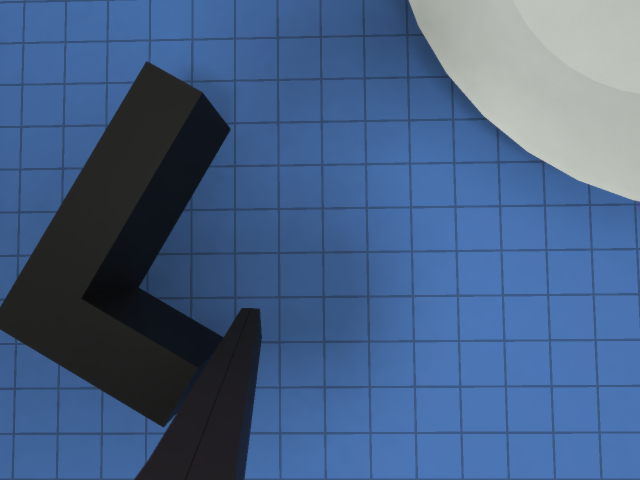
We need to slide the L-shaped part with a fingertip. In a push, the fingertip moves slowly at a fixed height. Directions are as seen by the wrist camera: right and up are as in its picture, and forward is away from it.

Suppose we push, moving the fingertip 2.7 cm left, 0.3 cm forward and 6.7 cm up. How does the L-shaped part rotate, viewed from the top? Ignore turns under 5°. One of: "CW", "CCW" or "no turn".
CCW
